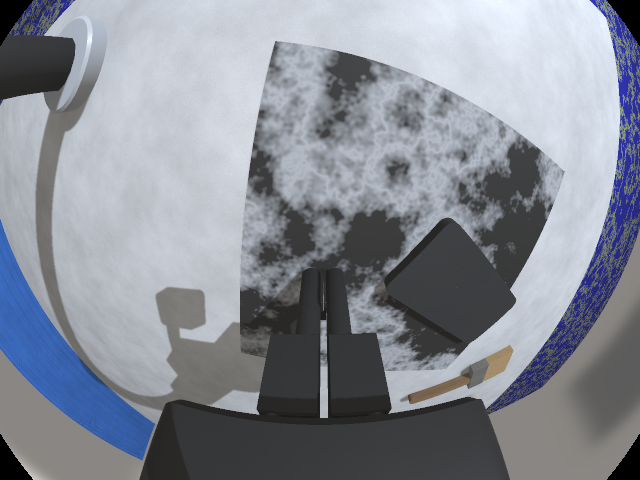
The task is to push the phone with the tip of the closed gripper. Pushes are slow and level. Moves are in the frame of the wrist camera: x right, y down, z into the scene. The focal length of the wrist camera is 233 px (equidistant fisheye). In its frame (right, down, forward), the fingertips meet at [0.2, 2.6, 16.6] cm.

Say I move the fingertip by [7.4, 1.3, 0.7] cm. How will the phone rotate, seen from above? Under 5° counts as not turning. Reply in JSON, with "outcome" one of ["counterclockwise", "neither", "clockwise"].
{"outcome": "neither"}

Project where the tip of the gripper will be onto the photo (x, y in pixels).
[415, 289]

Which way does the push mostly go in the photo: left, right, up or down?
right

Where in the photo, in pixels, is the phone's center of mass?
[464, 295]

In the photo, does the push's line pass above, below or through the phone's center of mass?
Through it

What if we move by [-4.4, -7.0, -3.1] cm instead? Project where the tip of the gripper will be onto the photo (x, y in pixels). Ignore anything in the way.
[251, 168]
